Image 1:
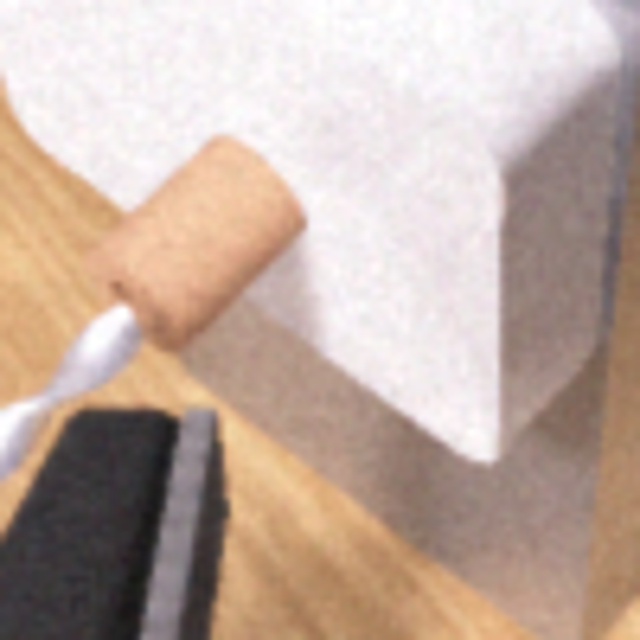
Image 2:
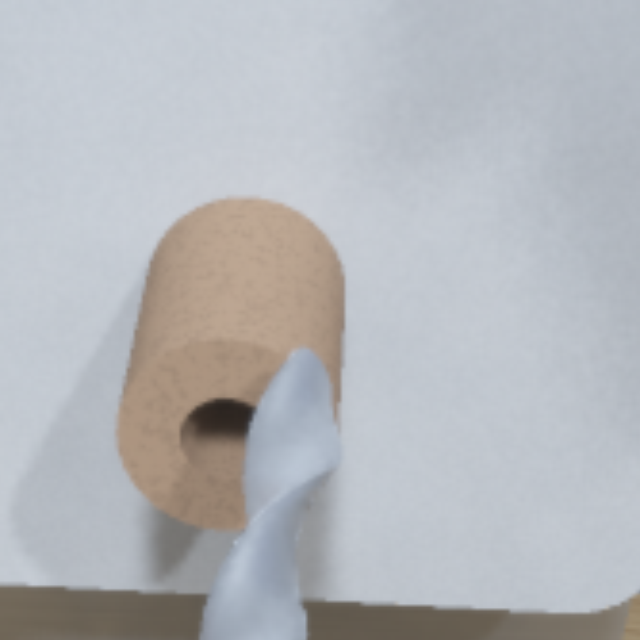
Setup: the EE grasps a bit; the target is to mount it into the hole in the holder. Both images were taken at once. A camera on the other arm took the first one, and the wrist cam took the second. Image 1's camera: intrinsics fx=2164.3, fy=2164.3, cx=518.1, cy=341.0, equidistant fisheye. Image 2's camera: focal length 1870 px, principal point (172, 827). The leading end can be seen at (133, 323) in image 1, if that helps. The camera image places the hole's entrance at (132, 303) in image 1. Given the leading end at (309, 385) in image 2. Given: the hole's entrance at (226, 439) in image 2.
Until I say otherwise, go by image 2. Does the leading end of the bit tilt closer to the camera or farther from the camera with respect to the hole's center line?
Closer
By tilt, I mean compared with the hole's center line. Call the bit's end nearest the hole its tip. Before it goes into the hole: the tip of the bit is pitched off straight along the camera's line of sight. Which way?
Toward the lens
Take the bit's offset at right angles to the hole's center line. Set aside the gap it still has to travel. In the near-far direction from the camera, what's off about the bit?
It's too near the camera.
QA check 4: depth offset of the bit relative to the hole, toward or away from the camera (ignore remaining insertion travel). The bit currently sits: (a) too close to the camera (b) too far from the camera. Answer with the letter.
a
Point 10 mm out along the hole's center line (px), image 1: (83, 351)
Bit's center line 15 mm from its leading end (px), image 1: (52, 398)
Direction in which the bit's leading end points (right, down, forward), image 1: [0.70, -0.67, 0.25]
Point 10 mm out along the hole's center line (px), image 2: (217, 505)
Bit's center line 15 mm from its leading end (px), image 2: (281, 511)
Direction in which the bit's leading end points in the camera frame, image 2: [0.19, -0.78, 0.59]
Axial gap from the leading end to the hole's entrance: 0.0054 m
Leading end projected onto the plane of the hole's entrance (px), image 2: (312, 351)
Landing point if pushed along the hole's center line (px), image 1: (160, 296)
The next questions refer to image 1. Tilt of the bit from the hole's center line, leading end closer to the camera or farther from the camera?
Closer
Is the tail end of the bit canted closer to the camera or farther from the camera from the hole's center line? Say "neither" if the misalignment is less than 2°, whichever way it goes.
Farther
